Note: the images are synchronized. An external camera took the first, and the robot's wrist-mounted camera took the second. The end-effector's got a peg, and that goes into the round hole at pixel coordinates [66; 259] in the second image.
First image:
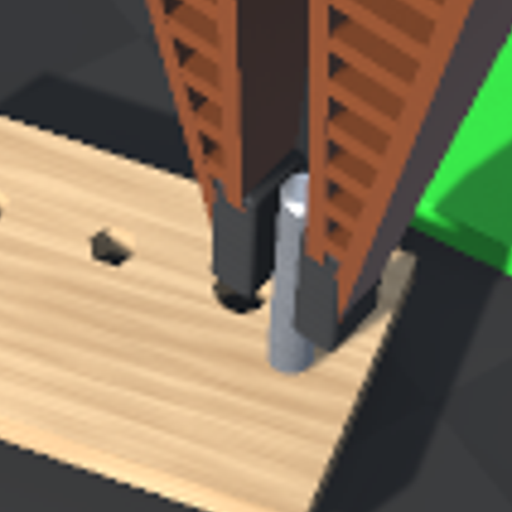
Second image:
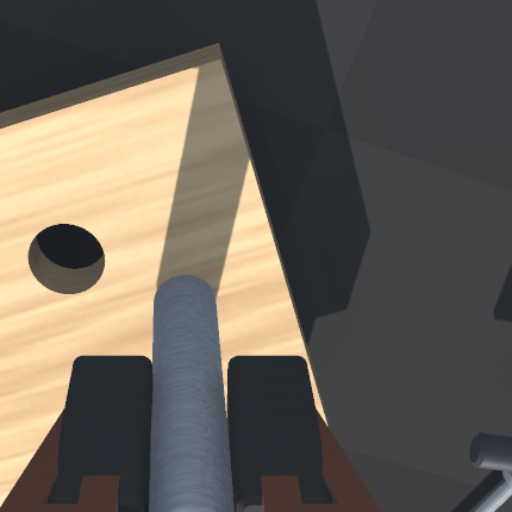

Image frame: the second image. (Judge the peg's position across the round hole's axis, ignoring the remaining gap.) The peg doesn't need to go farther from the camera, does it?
No, it doesn't.

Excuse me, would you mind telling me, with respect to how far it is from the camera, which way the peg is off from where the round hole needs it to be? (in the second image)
Too far from the camera

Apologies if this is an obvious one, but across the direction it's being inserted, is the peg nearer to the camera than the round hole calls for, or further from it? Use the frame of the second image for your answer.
further

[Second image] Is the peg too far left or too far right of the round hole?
right

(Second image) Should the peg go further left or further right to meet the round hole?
left

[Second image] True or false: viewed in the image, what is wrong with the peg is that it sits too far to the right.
True
